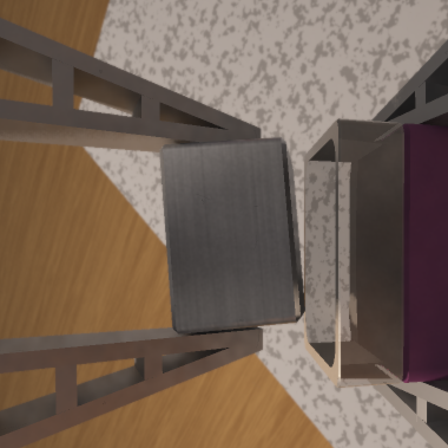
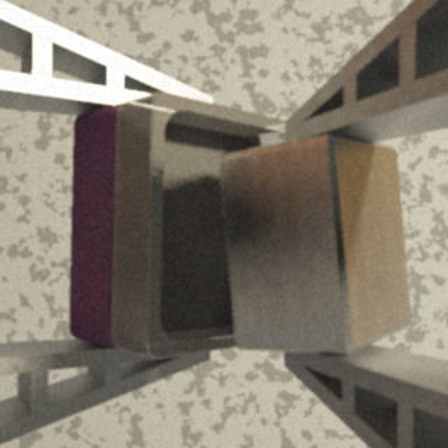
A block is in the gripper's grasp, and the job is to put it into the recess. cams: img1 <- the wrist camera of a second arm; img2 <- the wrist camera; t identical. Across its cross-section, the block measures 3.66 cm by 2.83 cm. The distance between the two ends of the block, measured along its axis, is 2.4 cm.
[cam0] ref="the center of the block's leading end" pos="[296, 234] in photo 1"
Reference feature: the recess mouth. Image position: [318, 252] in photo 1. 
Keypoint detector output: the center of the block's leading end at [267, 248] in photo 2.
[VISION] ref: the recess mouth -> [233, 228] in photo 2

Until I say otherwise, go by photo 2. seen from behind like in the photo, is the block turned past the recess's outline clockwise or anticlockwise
anticlockwise
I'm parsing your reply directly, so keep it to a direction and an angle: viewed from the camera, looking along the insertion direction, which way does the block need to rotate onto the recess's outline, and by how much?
clockwise 4°
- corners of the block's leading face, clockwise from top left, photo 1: [285, 140], [293, 169], [305, 310], [300, 318]
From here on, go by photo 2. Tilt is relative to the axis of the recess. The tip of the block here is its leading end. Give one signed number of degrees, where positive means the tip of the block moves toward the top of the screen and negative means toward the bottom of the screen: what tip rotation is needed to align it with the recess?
5
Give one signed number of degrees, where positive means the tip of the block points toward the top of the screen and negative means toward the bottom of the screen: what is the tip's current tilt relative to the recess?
-5
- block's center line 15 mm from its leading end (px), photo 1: [227, 240]
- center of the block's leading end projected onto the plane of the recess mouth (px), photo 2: [254, 248]
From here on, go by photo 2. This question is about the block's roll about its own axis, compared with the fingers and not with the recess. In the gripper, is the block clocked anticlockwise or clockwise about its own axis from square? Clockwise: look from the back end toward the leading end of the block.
anticlockwise
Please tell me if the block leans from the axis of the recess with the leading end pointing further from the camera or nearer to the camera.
nearer
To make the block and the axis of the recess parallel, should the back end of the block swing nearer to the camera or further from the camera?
nearer
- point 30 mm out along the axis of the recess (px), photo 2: [355, 227]
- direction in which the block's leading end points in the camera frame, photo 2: [-0.83, 0.07, 0.55]
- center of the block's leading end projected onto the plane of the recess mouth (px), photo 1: [313, 234]
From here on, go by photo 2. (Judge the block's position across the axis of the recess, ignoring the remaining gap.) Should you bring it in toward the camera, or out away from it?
In toward the camera
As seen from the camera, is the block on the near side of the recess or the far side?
far
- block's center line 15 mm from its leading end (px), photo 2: [332, 243]
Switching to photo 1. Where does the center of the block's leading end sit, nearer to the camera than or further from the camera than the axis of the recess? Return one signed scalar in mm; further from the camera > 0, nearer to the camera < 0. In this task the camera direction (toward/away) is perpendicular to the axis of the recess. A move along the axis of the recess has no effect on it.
5.8
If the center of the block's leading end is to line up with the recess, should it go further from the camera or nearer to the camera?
nearer
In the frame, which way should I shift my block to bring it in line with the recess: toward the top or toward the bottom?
bottom
